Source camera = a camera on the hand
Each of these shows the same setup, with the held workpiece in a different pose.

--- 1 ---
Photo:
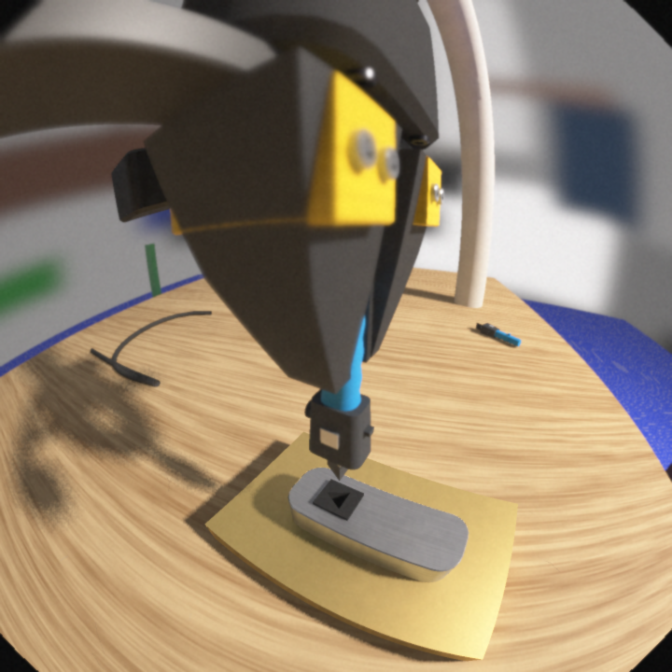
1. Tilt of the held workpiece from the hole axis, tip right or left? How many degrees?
0 deg
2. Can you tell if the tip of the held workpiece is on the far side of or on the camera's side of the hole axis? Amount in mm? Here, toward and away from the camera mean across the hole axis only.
0.0 mm
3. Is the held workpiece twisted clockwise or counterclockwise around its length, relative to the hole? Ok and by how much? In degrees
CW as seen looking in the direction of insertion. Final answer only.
0 deg
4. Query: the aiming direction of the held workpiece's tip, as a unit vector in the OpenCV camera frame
[0.00, 0.91, 0.42]
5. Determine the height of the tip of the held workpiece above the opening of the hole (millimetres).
17.7 mm

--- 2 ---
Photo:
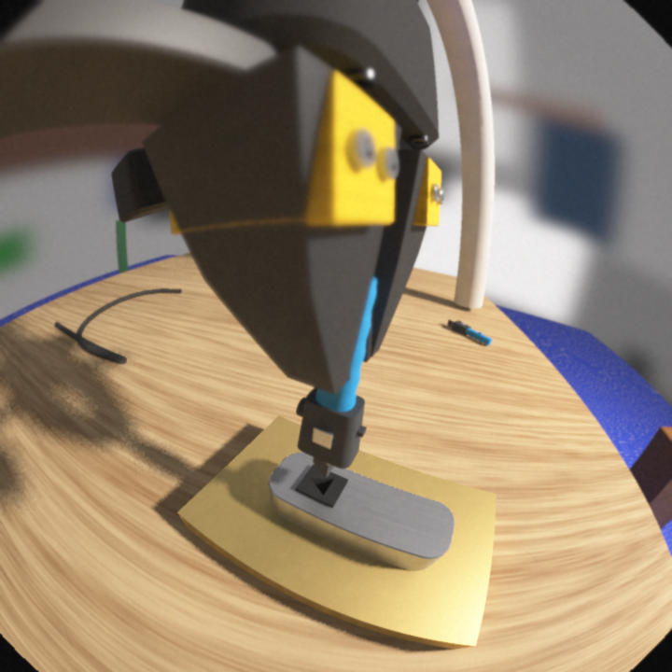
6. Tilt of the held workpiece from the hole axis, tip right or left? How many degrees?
0 deg
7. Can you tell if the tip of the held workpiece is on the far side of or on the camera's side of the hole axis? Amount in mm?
0.0 mm
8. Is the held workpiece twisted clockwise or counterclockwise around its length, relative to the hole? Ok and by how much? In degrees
0 deg
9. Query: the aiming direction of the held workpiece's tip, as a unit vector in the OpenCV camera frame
[-0.11, 0.89, 0.44]
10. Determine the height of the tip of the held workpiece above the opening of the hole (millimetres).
10.0 mm

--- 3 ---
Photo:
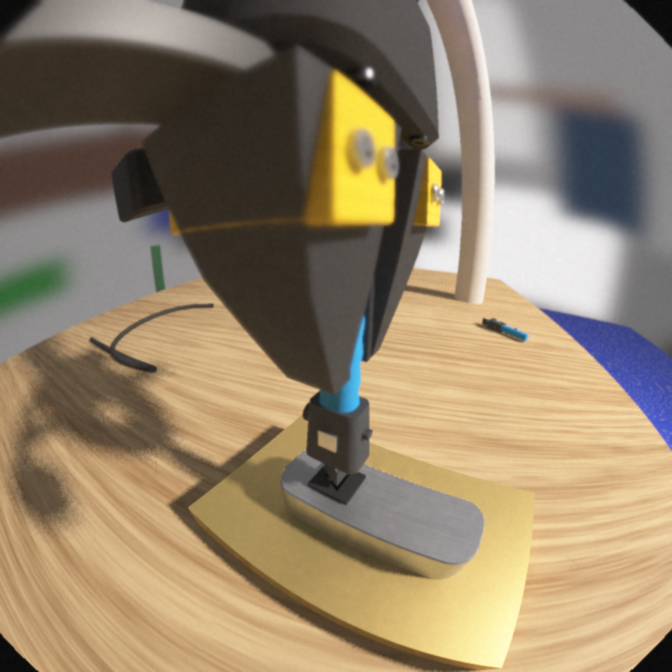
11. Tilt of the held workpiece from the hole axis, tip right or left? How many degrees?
0 deg
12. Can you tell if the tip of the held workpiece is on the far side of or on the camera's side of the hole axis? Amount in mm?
Far side, 0.1 mm
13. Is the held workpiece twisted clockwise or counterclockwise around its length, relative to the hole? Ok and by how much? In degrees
Counterclockwise, 1 deg
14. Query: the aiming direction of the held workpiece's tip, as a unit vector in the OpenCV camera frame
[-0.02, 0.93, 0.38]
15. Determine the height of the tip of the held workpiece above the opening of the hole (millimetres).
2.0 mm

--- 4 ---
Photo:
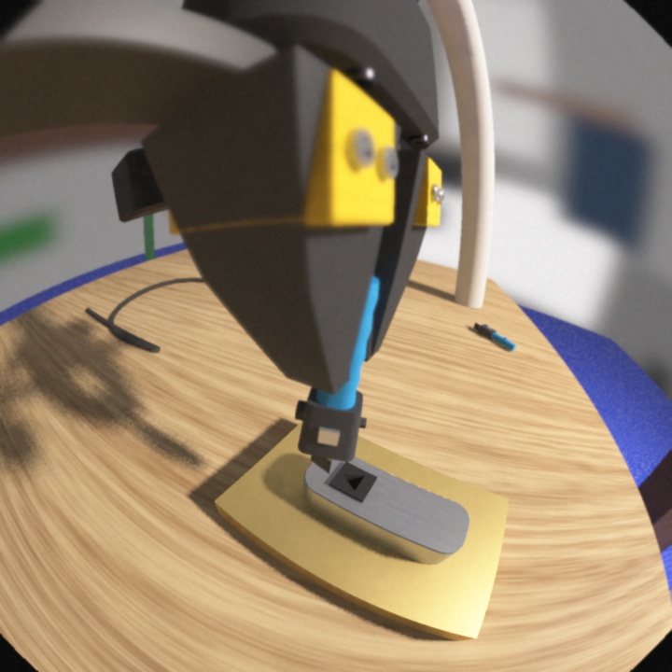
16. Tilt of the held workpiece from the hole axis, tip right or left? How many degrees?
0 deg
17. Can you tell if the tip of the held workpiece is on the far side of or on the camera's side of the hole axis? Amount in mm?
Camera's side, 6.3 mm
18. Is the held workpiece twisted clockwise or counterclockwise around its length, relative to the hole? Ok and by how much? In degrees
Counterclockwise, 23 deg
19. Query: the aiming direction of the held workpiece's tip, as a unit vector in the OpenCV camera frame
[-0.13, 0.87, 0.48]
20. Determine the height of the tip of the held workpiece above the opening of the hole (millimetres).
15.6 mm

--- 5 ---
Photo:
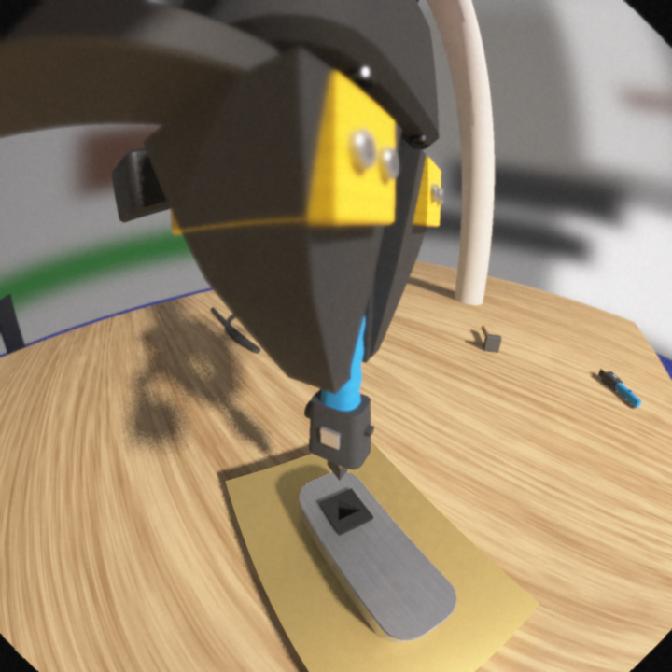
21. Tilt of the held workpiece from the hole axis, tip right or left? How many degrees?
0 deg
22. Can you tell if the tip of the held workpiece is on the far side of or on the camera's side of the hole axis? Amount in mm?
Far side, 8.3 mm
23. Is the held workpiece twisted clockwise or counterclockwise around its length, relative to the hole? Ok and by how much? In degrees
Counterclockwise, 32 deg
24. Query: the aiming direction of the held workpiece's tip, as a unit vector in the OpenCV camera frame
[0.00, 0.91, 0.42]
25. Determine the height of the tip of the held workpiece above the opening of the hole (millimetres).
12.7 mm

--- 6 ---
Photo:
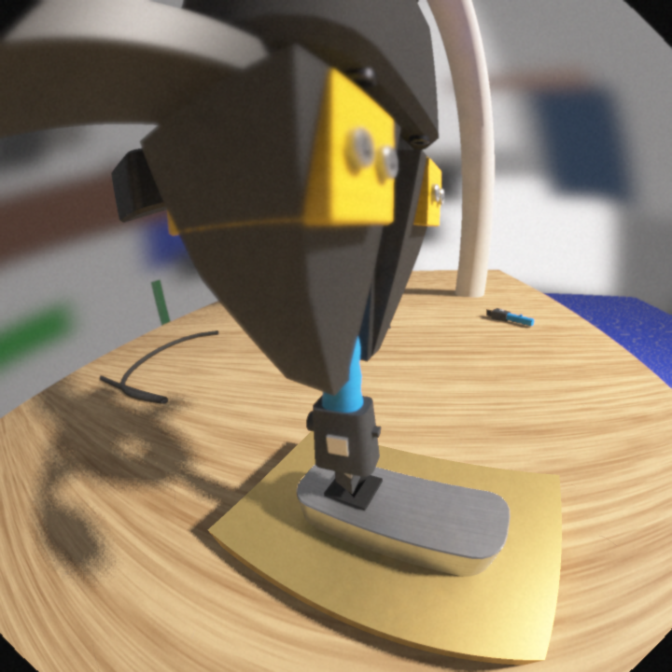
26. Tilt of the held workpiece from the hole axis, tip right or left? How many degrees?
Left, 2 deg
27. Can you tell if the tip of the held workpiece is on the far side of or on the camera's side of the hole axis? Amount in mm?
Camera's side, 1.3 mm
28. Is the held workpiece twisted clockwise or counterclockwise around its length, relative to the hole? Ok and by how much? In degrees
Counterclockwise, 9 deg
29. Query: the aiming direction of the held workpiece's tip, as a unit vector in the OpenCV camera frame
[0.09, 0.95, 0.29]
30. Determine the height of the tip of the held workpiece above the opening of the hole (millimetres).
2.7 mm

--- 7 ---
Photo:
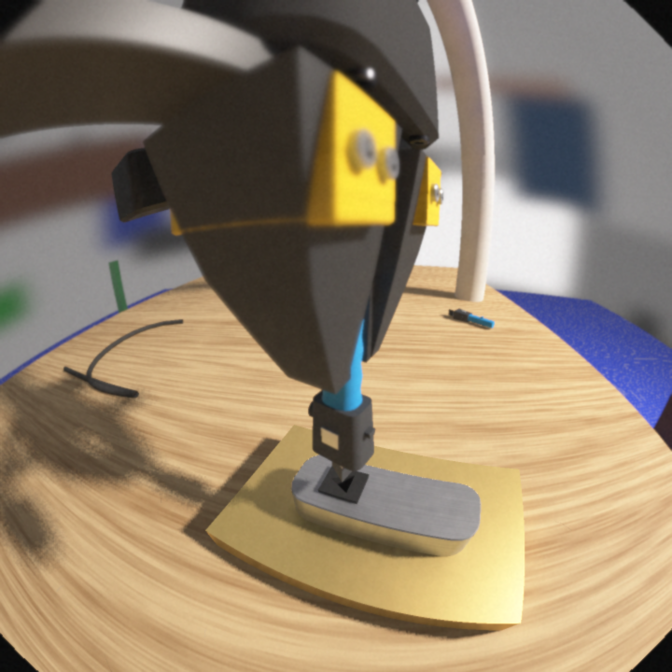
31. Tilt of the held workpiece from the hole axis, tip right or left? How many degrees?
0 deg
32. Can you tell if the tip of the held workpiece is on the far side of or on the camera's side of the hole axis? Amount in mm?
Camera's side, 2.9 mm
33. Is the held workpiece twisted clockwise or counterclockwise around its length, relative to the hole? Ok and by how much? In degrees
Clockwise, 13 deg
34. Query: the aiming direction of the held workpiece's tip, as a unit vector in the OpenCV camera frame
[0.03, 0.91, 0.40]
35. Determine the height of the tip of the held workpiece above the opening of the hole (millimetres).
10.1 mm
